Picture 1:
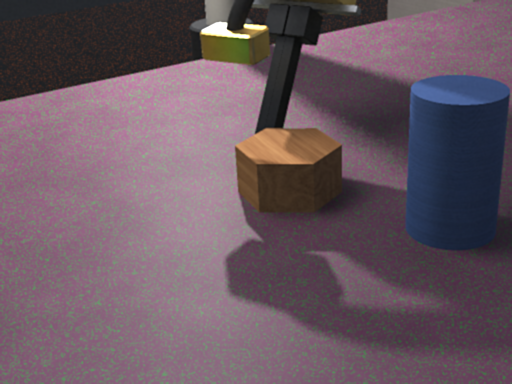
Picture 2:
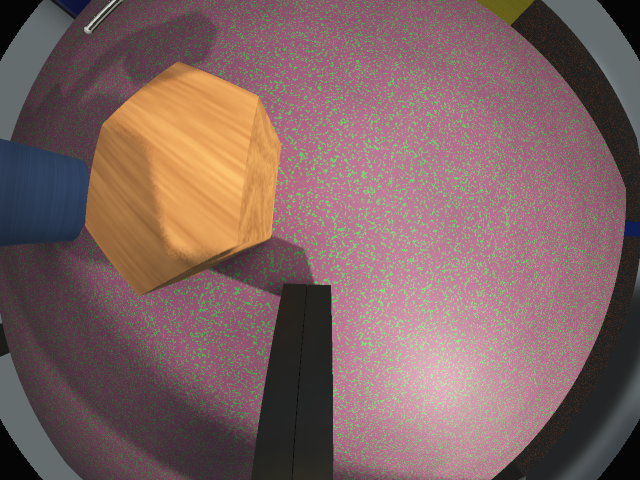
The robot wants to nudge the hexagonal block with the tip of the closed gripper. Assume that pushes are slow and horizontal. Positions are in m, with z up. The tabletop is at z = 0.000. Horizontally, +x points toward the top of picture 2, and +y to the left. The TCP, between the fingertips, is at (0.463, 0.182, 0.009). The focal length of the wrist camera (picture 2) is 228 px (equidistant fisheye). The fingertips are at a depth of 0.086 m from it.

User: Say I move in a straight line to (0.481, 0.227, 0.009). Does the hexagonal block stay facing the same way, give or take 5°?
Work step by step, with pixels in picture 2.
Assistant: The push goes from (307, 297) to (200, 249).
In picture 2, it goes mostly left.
The center of mass is at (178, 178). Projected to the push's height, it's at (192, 183).
The push's line passes below the center of mass.
Pushing left, below the center of mass, turns it clockwise.
Answer: No

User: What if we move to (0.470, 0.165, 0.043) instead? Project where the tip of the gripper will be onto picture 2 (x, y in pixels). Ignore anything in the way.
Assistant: (373, 308)
